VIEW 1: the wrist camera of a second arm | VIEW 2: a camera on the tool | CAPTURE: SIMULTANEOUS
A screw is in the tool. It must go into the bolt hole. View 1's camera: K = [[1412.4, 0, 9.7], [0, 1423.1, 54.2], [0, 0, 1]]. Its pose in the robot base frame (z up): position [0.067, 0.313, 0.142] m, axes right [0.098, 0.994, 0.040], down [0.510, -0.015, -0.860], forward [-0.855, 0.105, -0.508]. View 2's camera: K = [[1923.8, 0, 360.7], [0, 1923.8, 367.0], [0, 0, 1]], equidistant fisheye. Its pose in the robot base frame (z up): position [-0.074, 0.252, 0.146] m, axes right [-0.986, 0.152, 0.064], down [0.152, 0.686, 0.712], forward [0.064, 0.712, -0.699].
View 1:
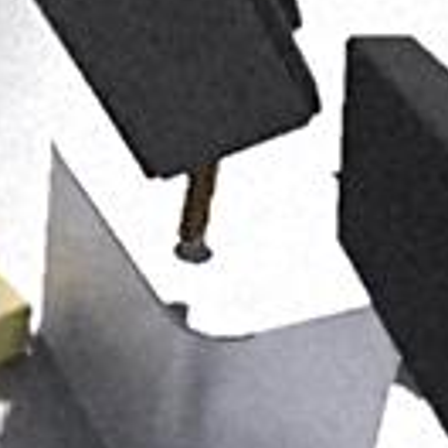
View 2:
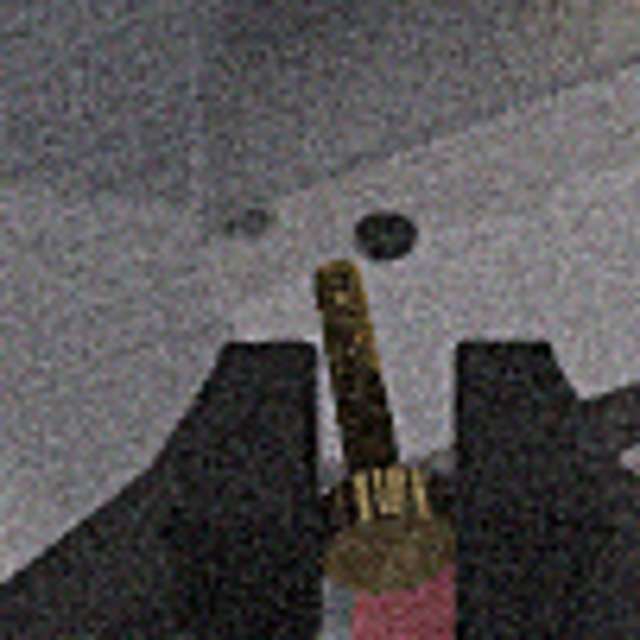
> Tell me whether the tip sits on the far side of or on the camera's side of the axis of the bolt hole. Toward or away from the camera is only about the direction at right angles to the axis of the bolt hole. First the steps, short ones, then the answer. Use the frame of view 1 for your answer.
View 1: tip at [191, 237], bolt hole at [193, 252]
View 2: tip at [337, 275], bolt hole at [384, 237]
Let g be the gap along the axis, d the offset away from view 1's camera, and s the offset to the right in view 1
s ≈ -0.5 mm
In view 1 it looks 1.7 mm out along the axis: 0.79 g + 0.61 d = 1.7
In view 2 it looks -3.9 mm across the axis (right is positive): 0.97 d - 0.23 s = -3.9
Solving: g = 5.3 mm, d = -4.1 mm
So: Camera's side
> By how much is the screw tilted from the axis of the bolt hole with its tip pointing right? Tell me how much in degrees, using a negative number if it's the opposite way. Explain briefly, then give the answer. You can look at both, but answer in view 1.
Tip at [191, 237]
10 mm back along its center line: [205, 164]
If it were straight, that would be at [200, 168]
The difference has a component of 4.3 px right
At about 8.72 px/mm, that's 4.3 / 8.72 = 0.5 mm
Its tail end leans asin(0.5 / 10) = 3° that way, so its tip points left
So: -3
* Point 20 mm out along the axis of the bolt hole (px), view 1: [211, 115]
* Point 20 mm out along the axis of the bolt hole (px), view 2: [405, 423]
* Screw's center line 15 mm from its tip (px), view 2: [365, 426]
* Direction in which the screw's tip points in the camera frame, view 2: [-0.14, -0.75, 0.65]
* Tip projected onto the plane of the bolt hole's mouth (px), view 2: [333, 229]
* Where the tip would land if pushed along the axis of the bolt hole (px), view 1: [186, 272]
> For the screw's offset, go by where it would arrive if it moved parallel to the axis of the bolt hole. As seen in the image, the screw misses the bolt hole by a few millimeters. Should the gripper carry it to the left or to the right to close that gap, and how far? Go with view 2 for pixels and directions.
To the right, 3.9 mm
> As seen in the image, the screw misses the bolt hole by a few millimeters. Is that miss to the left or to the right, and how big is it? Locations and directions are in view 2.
To the left, 3.9 mm
